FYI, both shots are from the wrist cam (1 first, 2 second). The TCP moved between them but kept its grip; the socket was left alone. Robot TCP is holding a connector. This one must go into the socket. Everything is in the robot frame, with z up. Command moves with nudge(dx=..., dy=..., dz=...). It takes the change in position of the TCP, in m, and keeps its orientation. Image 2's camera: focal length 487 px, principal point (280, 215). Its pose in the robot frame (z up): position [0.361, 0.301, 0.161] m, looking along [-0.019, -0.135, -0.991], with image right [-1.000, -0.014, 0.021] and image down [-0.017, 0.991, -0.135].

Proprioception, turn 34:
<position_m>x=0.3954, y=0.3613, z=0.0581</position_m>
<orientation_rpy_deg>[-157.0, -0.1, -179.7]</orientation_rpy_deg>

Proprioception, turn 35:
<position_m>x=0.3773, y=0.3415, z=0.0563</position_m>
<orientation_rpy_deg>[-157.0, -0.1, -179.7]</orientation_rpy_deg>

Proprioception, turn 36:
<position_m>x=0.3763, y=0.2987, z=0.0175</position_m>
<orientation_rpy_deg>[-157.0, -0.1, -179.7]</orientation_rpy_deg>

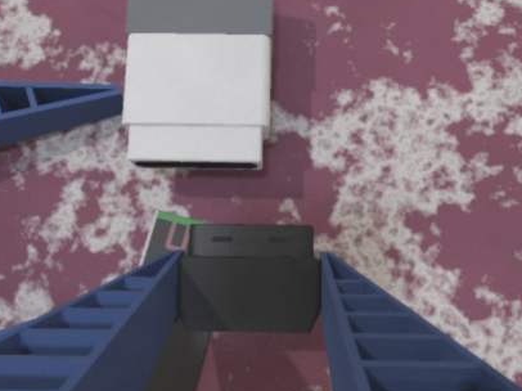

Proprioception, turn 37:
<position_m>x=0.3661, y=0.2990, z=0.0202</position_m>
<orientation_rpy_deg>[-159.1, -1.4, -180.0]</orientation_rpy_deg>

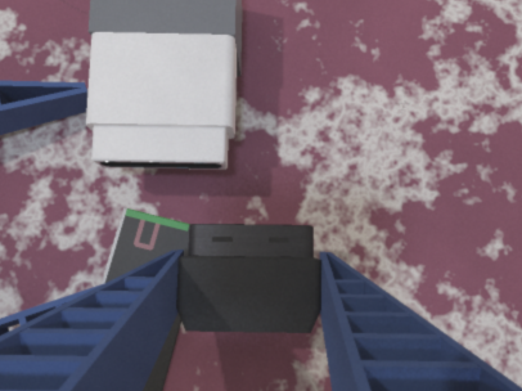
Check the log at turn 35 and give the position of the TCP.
x=0.3773, y=0.3415, z=0.0563

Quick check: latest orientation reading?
[-159.1, -1.4, -180.0]

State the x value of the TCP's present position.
0.3661 m
